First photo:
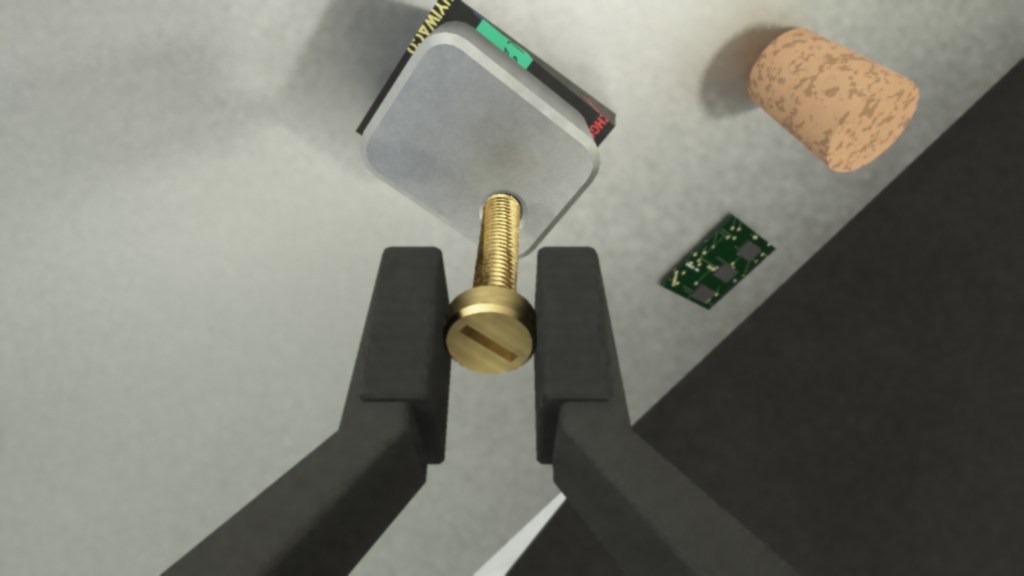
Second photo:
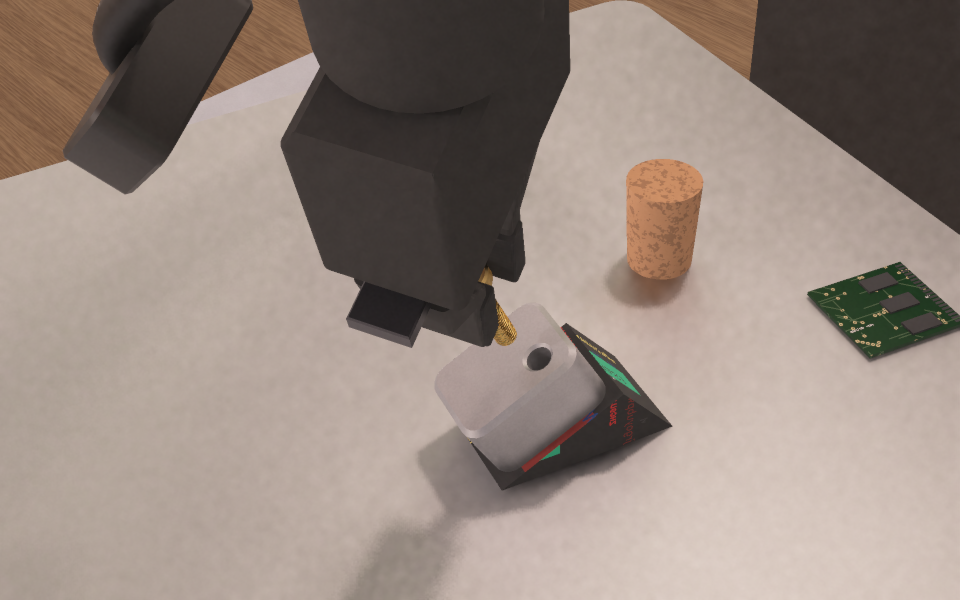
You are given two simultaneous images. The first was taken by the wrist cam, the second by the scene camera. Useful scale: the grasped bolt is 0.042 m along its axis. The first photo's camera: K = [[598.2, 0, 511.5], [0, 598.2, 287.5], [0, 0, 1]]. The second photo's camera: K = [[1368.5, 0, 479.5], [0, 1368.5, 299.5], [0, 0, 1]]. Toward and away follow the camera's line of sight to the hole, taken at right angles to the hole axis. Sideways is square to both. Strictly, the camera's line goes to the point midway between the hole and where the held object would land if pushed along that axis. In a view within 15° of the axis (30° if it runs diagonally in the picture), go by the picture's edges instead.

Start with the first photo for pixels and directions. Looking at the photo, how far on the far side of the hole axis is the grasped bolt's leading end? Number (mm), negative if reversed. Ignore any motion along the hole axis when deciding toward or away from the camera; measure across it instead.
-6.0
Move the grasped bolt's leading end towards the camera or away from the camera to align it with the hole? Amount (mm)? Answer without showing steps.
away, 6.0 mm
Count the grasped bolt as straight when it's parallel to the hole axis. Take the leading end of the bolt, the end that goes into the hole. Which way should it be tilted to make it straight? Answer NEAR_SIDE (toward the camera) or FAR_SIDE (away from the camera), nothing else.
FAR_SIDE
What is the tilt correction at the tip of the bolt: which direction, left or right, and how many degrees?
Left, 2°
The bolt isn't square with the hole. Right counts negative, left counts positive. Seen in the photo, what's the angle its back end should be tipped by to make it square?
-2°
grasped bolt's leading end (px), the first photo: x=501, y=209
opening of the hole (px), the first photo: x=503, y=213
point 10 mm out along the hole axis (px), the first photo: x=502, y=229
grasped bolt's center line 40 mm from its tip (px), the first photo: x=489, y=337
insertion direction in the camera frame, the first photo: [0.00, -0.48, 0.87]
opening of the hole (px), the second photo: x=537, y=357
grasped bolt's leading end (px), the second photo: x=506, y=336
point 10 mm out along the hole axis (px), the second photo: x=525, y=342
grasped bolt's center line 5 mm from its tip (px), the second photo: x=501, y=329
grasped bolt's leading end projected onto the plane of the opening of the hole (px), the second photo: x=522, y=355
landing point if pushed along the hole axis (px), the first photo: x=502, y=188
